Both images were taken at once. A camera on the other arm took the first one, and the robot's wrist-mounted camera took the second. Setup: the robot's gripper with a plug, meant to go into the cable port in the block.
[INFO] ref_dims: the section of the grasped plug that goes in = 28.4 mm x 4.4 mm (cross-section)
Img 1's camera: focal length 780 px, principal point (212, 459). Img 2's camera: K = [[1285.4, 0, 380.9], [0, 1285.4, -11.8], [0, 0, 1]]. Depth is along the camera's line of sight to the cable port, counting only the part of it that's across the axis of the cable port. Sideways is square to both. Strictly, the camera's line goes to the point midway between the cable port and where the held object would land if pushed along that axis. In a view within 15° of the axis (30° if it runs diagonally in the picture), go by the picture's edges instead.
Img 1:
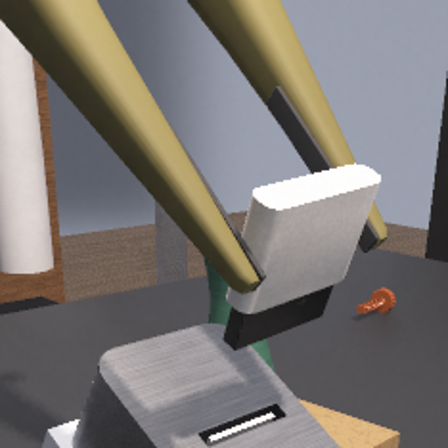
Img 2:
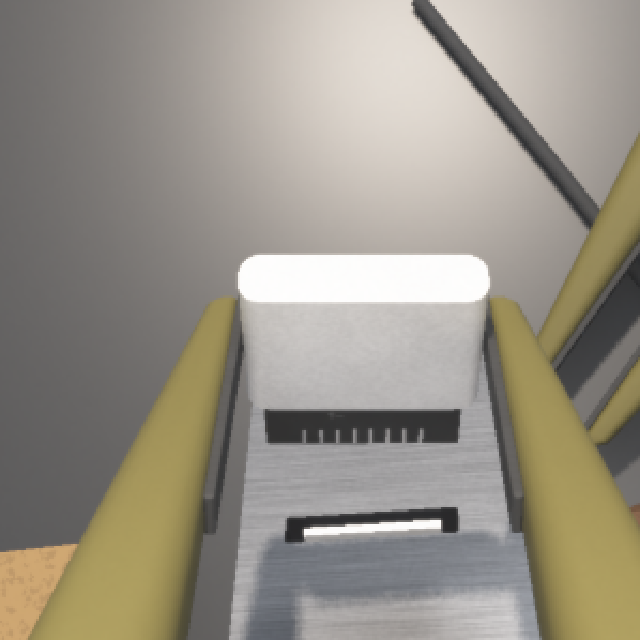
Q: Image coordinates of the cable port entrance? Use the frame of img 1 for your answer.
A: (244, 424)
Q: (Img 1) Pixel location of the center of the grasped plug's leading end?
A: (274, 328)
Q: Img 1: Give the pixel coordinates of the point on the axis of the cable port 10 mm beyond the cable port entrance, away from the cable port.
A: (259, 398)
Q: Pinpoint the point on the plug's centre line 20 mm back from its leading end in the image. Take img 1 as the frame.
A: (297, 254)
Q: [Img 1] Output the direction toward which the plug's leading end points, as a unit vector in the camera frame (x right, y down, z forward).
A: [-0.19, 0.66, 0.73]
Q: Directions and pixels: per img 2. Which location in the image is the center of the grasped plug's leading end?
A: (362, 431)
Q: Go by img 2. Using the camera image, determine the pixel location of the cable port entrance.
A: (371, 524)
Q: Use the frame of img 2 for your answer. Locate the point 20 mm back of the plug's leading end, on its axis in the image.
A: (363, 350)
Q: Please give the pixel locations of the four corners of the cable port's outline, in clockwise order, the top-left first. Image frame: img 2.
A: (286, 517), (458, 506), (459, 532), (284, 543)
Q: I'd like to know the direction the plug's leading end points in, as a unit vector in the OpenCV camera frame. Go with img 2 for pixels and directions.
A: [-0.01, 0.78, 0.63]
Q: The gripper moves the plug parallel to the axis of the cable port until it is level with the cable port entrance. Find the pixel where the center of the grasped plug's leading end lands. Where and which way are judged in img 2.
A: (380, 552)
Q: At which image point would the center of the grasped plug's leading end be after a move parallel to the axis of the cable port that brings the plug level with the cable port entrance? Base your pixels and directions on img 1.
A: (227, 411)
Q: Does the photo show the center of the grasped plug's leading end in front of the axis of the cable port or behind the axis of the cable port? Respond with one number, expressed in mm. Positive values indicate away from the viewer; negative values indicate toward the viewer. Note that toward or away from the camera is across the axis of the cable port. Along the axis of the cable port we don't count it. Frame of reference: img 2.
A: -5.4
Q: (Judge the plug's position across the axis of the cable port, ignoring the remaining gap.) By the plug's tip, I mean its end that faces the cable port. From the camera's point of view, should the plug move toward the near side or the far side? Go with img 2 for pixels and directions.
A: Toward the far side.
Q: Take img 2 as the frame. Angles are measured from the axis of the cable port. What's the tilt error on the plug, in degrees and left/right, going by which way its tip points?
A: 5° left
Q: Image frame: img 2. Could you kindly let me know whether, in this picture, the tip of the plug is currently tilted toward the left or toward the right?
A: The tip is tilted toward the left.
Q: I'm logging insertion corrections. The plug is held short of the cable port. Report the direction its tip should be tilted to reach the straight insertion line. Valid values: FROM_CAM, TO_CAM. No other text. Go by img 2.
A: TO_CAM
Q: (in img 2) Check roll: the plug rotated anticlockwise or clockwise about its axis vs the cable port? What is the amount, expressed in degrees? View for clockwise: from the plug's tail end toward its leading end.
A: 0°
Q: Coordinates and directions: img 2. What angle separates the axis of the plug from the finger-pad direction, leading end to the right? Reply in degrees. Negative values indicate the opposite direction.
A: 0
